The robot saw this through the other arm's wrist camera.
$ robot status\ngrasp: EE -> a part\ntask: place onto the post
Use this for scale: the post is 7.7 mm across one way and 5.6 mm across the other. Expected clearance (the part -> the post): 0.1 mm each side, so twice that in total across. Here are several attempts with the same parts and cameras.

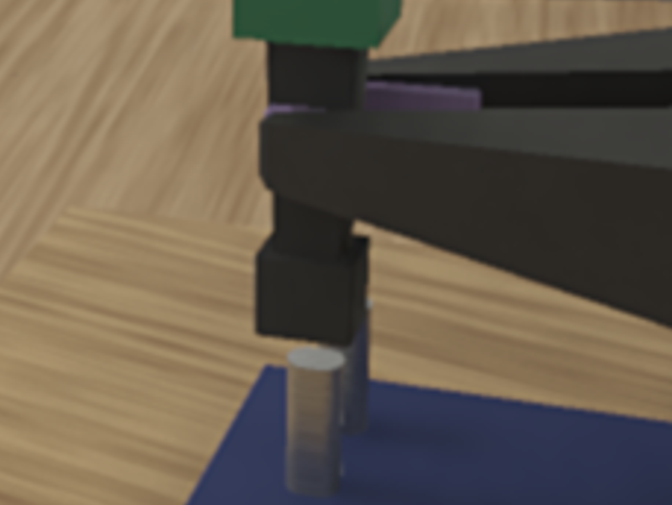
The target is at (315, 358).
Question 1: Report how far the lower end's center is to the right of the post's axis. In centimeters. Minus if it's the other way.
-0.07
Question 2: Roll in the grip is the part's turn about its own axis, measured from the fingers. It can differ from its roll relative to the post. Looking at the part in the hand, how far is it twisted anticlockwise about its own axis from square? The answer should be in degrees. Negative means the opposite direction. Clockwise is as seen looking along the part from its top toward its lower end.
0
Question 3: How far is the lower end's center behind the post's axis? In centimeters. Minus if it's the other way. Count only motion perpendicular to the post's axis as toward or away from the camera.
-0.20
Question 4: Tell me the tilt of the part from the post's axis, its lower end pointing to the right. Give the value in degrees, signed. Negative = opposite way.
0
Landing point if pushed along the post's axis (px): (310, 365)

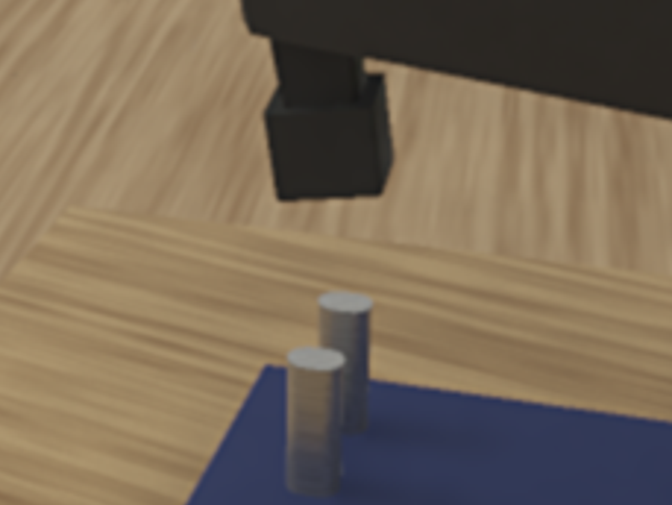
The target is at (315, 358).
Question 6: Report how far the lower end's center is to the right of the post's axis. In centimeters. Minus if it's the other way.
0.21
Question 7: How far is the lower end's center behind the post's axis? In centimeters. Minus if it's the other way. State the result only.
-0.93
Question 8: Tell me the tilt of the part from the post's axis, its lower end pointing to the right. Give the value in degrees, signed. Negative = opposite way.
8
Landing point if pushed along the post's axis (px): (331, 394)

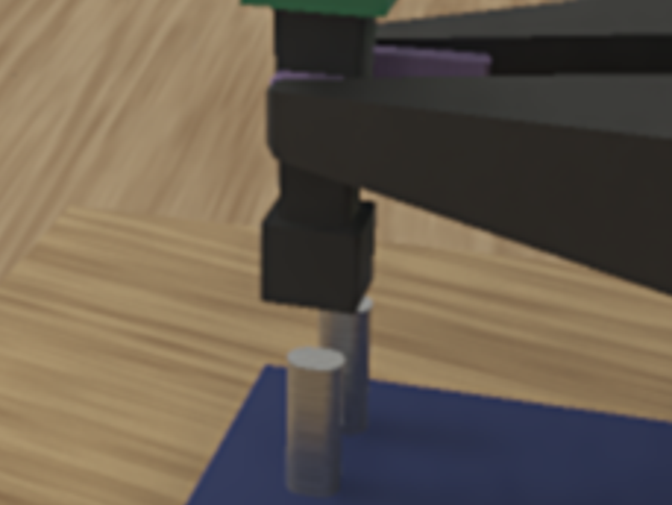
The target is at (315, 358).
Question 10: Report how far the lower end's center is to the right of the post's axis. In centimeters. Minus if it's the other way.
0.00
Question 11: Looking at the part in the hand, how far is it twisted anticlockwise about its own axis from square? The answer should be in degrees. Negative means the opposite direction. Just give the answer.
0
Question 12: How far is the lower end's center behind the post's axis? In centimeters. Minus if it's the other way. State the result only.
0.00
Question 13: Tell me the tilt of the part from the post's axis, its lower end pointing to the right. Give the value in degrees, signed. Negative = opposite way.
-1
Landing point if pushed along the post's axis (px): (315, 358)

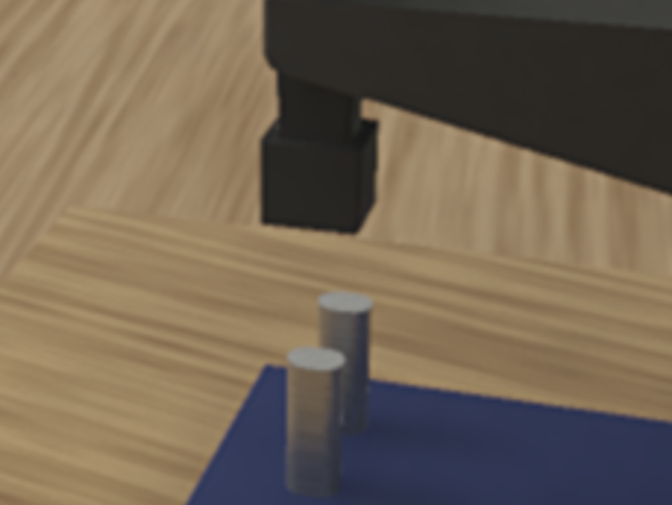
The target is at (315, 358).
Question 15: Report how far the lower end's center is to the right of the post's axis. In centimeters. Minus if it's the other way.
0.00
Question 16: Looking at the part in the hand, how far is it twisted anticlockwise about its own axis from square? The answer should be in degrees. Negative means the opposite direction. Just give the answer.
0
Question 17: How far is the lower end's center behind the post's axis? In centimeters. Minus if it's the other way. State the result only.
0.00
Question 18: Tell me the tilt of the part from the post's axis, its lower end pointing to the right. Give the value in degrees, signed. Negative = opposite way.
0
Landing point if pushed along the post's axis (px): (315, 358)

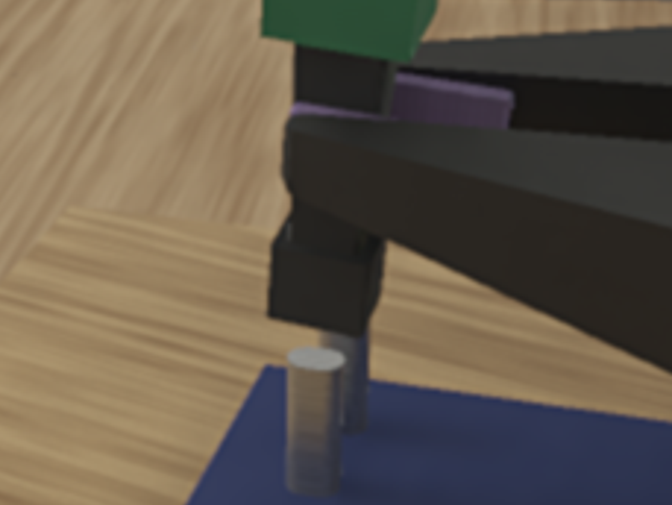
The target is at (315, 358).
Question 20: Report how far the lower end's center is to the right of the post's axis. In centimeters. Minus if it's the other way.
0.09
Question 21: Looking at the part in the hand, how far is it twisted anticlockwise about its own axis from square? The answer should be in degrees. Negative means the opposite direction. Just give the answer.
-1
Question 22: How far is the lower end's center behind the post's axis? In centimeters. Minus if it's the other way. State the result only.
-0.23
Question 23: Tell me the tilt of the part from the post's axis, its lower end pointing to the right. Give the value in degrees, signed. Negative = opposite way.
-3
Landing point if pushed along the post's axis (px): (322, 367)

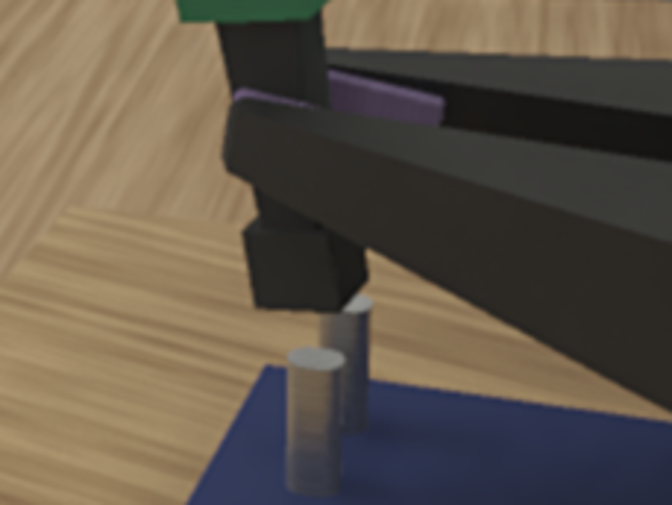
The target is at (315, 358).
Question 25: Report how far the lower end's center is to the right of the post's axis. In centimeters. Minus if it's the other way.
-0.06
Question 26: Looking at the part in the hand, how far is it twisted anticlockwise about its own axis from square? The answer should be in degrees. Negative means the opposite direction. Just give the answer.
-9
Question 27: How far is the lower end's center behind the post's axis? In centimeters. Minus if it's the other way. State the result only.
0.35
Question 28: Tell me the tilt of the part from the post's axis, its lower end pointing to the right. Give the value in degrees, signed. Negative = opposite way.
9
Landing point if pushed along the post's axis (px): (311, 345)

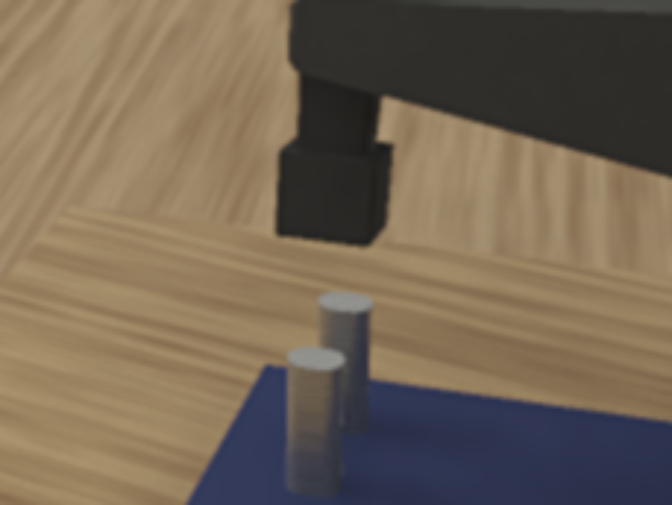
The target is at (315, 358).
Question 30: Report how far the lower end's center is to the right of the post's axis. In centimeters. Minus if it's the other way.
0.17
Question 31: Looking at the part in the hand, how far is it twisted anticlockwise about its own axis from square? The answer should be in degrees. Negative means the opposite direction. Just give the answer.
0
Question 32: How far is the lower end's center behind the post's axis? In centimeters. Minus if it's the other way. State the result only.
0.46
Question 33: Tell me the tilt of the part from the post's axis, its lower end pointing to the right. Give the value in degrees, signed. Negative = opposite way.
-3
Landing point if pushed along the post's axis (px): (328, 341)

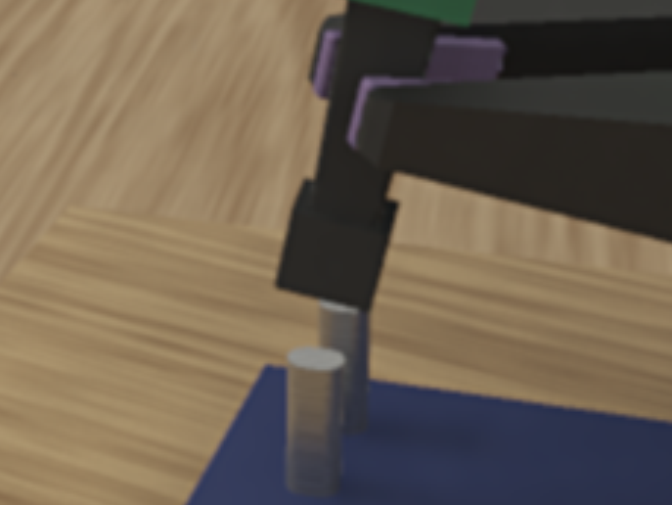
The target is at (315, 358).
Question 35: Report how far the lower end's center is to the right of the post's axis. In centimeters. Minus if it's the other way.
0.13
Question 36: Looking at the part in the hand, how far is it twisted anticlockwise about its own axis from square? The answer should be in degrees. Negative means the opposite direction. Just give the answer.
-27
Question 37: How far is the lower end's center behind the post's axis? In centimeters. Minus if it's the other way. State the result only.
-0.03
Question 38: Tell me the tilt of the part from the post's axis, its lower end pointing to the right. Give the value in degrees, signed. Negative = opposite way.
-11
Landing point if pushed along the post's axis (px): (325, 359)
